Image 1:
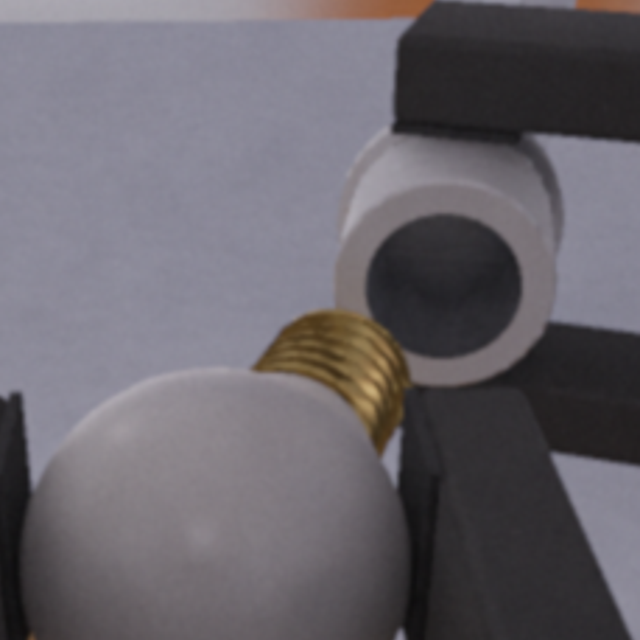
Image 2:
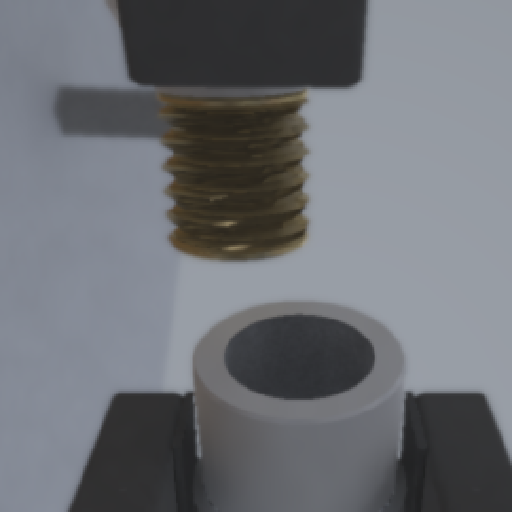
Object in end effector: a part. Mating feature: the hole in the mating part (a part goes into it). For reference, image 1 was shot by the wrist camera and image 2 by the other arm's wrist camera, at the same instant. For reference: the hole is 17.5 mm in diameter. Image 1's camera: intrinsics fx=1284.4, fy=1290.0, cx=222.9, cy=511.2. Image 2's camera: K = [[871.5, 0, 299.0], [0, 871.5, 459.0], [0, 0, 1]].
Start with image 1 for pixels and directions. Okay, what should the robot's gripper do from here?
Swing the part's tail end 11° right, pivoting on its leading end. Shift the part 9.6 mm right and 7.9 mm toward the camera. Then push it straight in.
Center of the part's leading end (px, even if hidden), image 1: [340, 375]
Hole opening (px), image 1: [442, 288]
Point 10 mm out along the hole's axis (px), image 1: [439, 327]
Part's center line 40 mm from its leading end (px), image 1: [205, 579]
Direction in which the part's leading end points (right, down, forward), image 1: [0.37, -0.52, 0.77]
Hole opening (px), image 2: [299, 354]
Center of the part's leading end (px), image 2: [239, 241]
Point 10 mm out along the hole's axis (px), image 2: [299, 277]
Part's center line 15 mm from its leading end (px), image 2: [233, 105]
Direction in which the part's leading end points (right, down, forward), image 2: [0.01, 0.87, 0.50]
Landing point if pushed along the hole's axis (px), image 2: [242, 307]
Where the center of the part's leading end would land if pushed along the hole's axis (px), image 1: [348, 339]
